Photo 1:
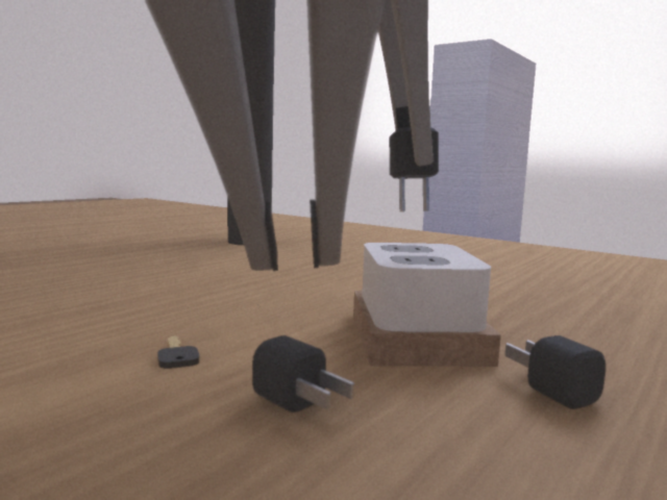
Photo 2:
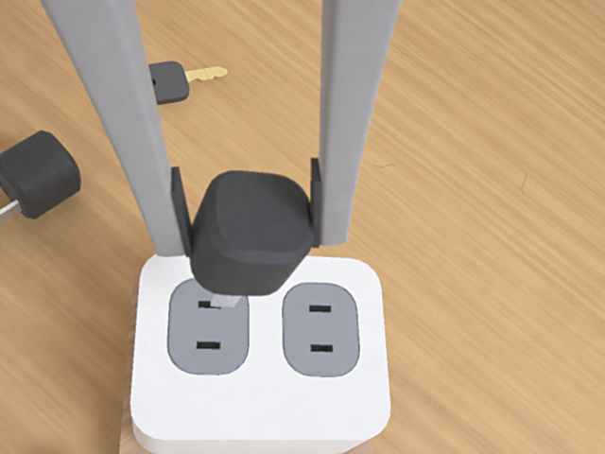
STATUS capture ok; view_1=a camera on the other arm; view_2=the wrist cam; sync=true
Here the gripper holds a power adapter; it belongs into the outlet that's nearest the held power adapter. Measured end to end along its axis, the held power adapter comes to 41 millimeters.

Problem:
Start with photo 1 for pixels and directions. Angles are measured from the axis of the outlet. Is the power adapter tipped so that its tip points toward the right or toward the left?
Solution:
Its tip points toward the right.

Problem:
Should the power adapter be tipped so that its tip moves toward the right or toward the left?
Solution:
Its tip should move toward the left.

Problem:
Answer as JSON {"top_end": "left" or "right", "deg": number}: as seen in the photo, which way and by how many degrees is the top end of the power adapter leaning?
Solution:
{"top_end": "left", "deg": 4.2}

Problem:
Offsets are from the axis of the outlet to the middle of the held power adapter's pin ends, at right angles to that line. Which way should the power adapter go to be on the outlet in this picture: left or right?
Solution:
right

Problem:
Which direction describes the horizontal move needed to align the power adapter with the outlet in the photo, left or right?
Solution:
Right

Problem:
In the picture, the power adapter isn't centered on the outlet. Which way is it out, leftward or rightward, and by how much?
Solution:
Leftward, 4.3 mm

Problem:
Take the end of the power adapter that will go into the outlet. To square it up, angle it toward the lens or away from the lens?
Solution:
Away from the lens
